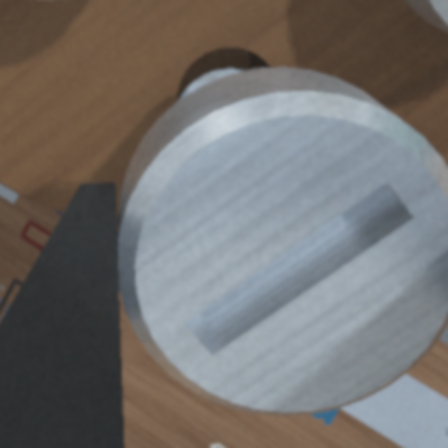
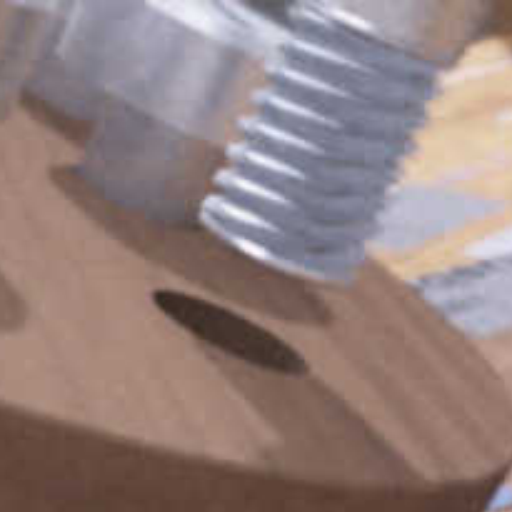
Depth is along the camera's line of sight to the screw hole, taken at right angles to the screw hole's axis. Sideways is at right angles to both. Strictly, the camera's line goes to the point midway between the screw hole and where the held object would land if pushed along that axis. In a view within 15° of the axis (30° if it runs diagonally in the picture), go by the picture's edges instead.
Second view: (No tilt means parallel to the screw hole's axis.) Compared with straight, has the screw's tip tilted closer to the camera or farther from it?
Farther from the camera.

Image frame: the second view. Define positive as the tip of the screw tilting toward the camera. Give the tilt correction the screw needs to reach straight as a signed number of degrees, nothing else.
2

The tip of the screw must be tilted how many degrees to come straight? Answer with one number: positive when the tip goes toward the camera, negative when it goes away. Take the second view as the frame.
+2°

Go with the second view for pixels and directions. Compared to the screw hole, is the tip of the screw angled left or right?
Right.

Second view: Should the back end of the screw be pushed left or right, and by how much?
Right, 3°

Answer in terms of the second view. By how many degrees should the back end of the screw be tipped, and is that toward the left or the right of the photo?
3°, toward the right.

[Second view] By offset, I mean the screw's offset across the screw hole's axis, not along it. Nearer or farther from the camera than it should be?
nearer
